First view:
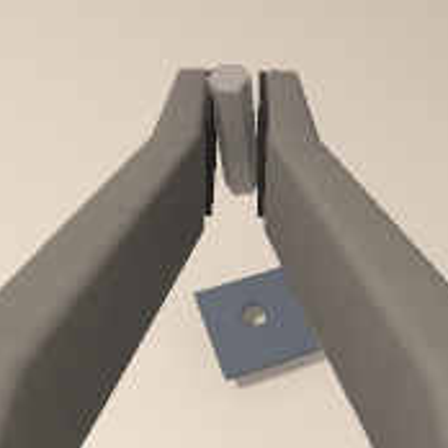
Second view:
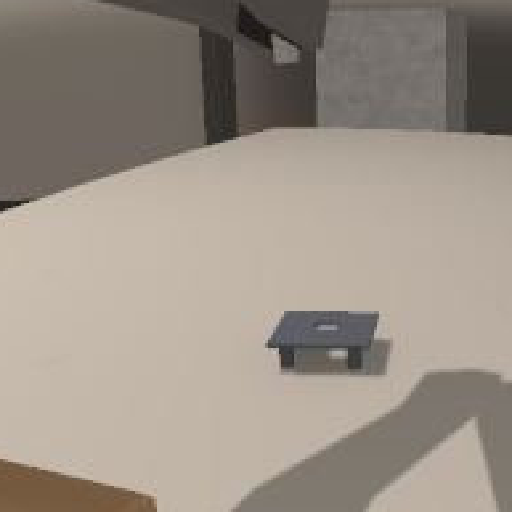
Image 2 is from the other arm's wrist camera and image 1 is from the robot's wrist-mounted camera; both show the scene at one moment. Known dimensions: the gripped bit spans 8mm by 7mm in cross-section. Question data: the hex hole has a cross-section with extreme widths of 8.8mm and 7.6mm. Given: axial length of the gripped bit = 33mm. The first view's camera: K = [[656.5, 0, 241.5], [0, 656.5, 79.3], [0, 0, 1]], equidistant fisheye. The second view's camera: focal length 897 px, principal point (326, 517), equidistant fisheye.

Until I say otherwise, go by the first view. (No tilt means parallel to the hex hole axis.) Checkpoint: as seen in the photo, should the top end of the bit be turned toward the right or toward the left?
right

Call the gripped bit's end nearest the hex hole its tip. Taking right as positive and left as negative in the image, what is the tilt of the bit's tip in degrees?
5°

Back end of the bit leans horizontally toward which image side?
Left

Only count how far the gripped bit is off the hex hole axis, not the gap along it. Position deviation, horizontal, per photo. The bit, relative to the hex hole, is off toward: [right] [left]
Left

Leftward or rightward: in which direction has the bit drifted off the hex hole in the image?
Leftward

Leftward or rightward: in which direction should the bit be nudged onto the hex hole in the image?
Rightward

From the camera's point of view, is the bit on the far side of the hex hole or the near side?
The near side
